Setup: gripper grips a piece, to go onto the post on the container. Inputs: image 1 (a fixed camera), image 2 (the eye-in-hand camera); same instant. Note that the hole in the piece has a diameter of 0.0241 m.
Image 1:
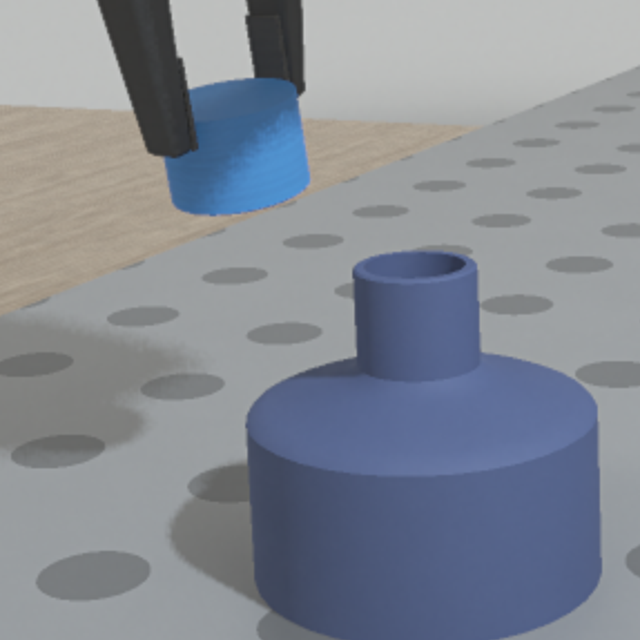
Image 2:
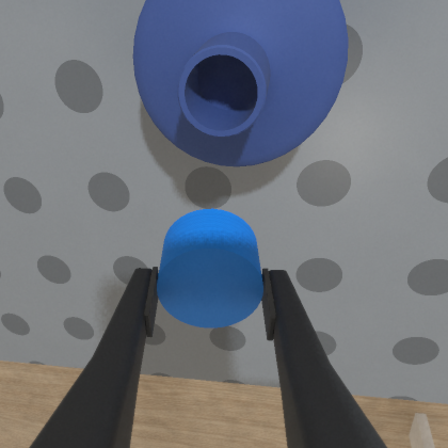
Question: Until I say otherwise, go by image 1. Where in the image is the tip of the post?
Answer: [414, 265]

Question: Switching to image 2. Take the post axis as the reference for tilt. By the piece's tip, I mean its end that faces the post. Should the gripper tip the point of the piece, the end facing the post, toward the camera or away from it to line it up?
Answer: Toward the camera

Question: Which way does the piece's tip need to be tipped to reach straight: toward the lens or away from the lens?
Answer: Toward the lens, by 3°.

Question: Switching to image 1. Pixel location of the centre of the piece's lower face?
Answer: [241, 190]

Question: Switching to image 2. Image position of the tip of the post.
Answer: [220, 94]

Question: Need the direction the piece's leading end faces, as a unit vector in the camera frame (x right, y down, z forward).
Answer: [0.07, -0.60, 0.80]

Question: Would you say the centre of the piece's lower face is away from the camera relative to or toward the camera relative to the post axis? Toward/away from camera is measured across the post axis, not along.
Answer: Away

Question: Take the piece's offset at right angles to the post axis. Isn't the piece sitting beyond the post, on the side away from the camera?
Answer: Yes

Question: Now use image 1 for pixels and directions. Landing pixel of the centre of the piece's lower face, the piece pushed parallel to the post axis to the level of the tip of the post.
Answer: [244, 241]

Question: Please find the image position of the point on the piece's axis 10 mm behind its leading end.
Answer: [233, 143]

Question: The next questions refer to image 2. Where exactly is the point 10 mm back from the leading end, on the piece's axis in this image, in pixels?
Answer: [209, 269]

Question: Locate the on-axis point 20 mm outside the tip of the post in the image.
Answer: [207, 120]

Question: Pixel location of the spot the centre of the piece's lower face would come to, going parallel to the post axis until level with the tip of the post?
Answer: [215, 229]

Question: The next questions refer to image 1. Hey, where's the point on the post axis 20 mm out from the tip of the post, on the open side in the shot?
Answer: [410, 160]

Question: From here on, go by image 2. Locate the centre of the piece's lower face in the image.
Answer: [209, 248]

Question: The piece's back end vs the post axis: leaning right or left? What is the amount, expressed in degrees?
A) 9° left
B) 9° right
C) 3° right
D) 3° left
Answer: B

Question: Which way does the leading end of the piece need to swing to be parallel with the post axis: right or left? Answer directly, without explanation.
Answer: Right

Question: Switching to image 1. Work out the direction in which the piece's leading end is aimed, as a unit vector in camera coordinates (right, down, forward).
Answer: [0.14, 0.95, 0.28]

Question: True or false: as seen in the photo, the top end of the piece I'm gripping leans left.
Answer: True
